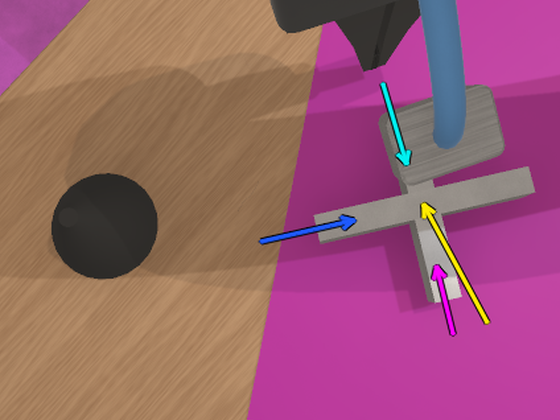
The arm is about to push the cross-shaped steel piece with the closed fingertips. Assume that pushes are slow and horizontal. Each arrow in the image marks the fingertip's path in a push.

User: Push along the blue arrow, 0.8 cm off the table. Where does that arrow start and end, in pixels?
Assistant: From (261, 241) to (353, 220)

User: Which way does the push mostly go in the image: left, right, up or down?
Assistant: right

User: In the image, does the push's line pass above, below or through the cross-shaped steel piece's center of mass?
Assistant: Through it

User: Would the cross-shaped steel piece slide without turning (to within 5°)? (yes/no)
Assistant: yes
